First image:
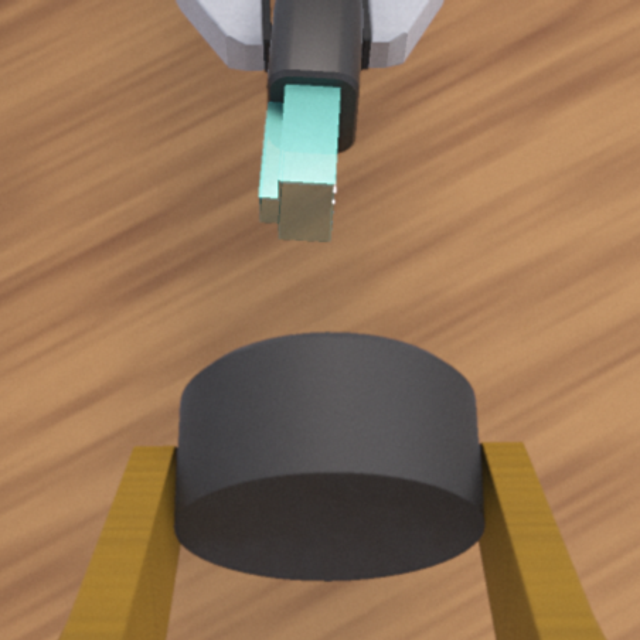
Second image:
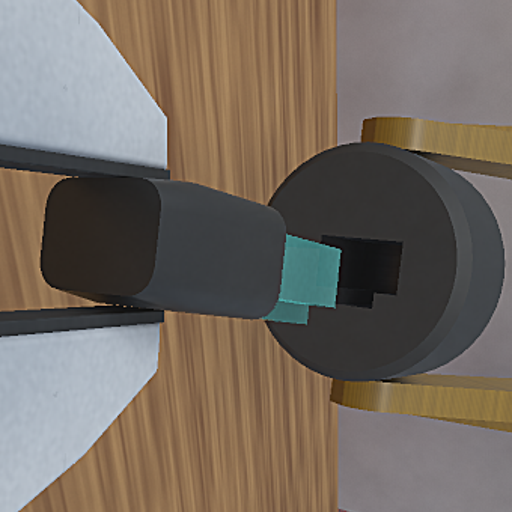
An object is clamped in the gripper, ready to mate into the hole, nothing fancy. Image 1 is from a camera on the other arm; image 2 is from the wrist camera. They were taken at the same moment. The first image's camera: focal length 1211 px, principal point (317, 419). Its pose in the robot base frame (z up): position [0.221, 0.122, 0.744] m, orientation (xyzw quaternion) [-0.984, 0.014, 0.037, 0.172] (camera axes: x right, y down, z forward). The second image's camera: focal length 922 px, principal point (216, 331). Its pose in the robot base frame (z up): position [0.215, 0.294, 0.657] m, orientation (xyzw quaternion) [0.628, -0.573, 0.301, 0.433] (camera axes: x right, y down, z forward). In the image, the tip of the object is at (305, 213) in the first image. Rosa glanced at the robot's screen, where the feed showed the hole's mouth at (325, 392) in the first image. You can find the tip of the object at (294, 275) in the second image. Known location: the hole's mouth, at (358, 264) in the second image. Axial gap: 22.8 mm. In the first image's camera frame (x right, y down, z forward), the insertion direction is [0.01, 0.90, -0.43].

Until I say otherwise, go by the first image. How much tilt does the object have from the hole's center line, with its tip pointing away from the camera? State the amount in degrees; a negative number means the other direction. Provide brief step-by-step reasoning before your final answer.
Tip at (305, 213)
30 mm back along its center line: (318, 28)
If it were straight, that would be at (304, 24)
The difference has a component of 4.0 px farther from the camera
At about 5.55 px/mm, that's 4.0 / 5.55 = 0.7 mm
Its rear end leans asin(0.7 / 30) = 1° that way, so its tip points closer to the camera
Answer: -1

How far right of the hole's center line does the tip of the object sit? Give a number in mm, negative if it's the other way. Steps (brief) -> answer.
Tip at (305, 213), hole at (325, 392)
Gap along the axis ≈ 22.8 mm
Pushed straight in, it lands at (305, 382)
Its miss has a component of 19.8 px left
Scale that way ≈ 8.87 px/mm
Offset = 19.8 / 8.87 = 2.2 mm
Answer: -2.2

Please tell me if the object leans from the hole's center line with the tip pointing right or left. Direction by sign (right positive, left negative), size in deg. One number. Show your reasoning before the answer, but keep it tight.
Tip at (305, 213)
30 mm back along its center line: (318, 28)
If it were straight, that would be at (304, 24)
The difference has a component of 13.5 px right
At about 7.63 px/mm, that's 13.5 / 7.63 = 1.8 mm
Its rear end leans asin(1.8 / 30) = 3° that way, so its tip points left
Answer: -3

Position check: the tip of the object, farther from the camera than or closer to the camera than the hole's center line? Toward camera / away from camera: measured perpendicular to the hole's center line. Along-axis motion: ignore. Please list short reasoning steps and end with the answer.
The first image: tip at (305, 213), hole at (325, 392)
The second image: tip at (294, 275), hole at (358, 264)
Let g be the gap along the axis, d the offset away from the first image's camera, and s the offset to the right in the first image
s ≈ -2.2 mm
In the first image it looks 21.5 mm out along the axis: 0.89 g - 0.45 d = 21.5
In the second image it looks 7.2 mm out along the axis: 0.42 g + 0.91 d + 0.02 s = 7.2
Solving: g = 22.8 mm, d = -2.6 mm
Answer: Closer
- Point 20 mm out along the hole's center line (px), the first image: (323, 245)
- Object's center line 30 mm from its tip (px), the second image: (130, 241)
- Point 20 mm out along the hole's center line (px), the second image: (288, 256)
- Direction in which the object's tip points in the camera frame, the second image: [0.56, 0.05, 0.83]
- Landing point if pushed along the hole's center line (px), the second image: (373, 282)

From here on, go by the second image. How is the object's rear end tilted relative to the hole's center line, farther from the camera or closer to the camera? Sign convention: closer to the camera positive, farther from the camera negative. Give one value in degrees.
-1
